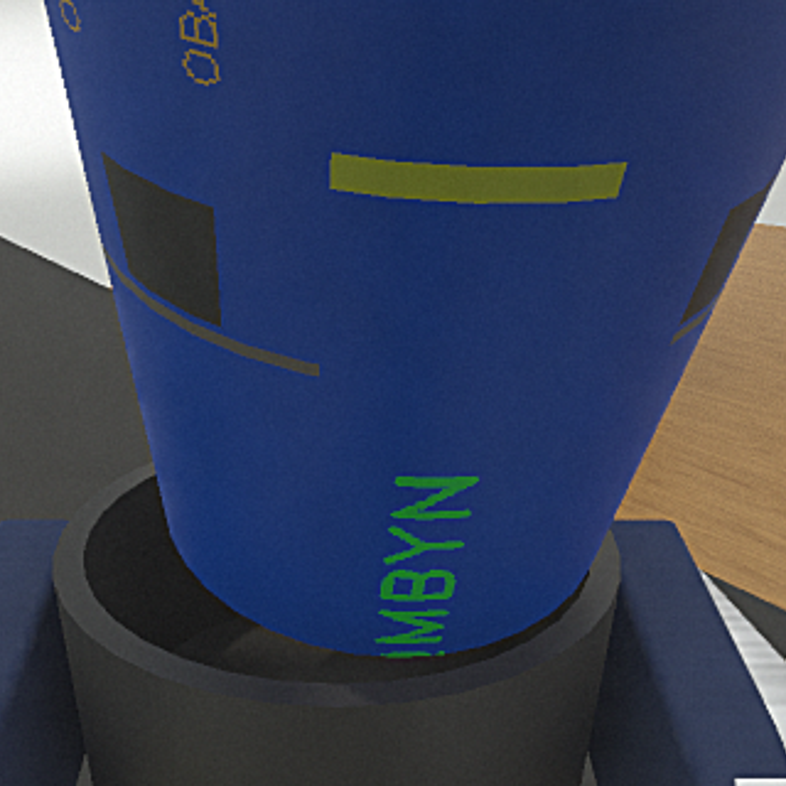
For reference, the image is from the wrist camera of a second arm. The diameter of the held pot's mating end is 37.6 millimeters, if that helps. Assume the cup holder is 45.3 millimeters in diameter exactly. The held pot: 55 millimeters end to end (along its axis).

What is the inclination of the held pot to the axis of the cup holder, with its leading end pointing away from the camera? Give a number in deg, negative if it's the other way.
+15
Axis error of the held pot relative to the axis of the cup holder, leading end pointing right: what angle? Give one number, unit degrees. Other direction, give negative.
-3
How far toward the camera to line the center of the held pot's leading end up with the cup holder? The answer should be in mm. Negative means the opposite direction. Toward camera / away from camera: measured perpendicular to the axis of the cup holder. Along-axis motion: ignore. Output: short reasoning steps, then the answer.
Leading end at [382, 488], cup holder at [336, 531]
Gap along the axis ≈ 5.1 mm
Pushed straight in, it lands at [381, 539]
Its miss has a component of 7.7 px toward the camera
Scale that way ≈ 5.24 px/mm
Offset = 7.7 / 5.24 = 1.5 mm
Answer: -1.5
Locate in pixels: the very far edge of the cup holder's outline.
[342, 437]
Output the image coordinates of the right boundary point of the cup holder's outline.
[584, 534]
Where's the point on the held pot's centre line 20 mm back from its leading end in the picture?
[404, 274]
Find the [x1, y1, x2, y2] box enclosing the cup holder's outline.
[84, 437, 588, 681]
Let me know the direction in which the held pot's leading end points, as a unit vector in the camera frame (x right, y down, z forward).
[-0.04, 0.69, 0.73]
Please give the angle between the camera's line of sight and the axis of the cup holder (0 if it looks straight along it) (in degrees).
62
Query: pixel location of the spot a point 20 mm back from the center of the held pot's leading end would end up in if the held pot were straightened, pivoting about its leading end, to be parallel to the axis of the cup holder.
[389, 248]
